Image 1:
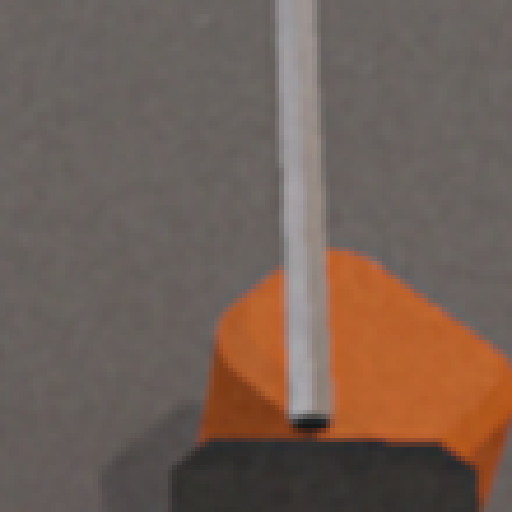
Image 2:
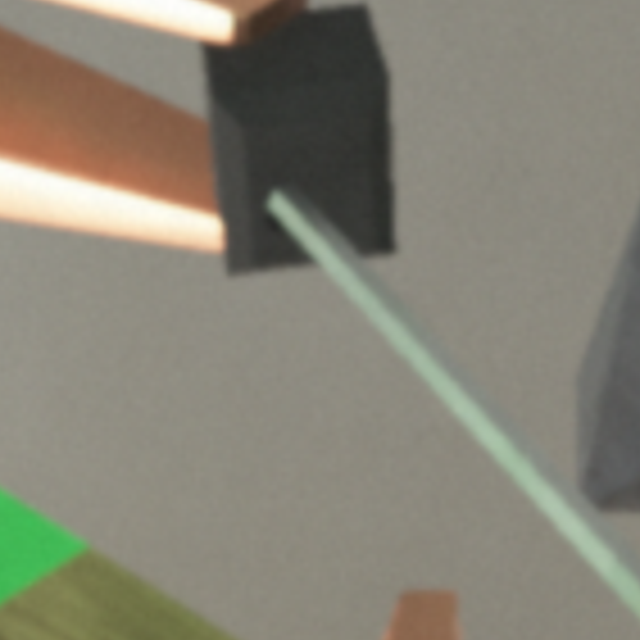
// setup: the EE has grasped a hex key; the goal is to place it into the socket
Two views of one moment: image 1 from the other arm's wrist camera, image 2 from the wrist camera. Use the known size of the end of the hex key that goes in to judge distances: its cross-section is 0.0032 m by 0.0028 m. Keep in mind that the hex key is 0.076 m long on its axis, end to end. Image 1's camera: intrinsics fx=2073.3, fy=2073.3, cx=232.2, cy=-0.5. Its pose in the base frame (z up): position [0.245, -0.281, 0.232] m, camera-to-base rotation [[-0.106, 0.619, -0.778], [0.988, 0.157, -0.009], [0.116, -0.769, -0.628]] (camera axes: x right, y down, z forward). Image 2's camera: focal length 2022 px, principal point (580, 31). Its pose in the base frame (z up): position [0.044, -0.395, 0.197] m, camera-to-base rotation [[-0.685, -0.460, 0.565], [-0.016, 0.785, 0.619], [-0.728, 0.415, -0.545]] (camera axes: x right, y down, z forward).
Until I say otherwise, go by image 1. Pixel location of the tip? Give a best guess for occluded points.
(311, 425)
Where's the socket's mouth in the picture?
(355, 446)
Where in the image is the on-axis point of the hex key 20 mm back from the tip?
(301, 177)
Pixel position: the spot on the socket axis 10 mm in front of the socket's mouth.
(352, 297)
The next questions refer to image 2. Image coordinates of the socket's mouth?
(285, 217)
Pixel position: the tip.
(284, 198)
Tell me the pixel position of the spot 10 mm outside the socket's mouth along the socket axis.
(299, 282)
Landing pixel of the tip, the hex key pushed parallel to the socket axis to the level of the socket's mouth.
(282, 190)
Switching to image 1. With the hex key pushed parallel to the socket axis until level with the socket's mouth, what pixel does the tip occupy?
(312, 446)
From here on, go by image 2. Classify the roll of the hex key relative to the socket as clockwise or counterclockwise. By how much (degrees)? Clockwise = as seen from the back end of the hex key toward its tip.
Hard to tell from this view: probably between 23° clockwise and 7° counterclockwise. A closer look or another angle would help.
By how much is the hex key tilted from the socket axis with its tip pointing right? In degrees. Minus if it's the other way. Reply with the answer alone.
-19
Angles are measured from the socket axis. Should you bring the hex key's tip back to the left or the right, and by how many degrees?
The right, 19°
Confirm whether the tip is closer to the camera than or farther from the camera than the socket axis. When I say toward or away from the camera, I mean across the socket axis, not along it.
closer
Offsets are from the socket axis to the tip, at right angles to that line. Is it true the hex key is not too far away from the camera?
Yes
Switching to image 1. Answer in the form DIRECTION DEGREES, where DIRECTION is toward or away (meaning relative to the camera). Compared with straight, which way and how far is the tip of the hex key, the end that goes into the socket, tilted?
toward 19
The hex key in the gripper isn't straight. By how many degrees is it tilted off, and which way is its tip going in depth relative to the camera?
19°, tip toward the camera
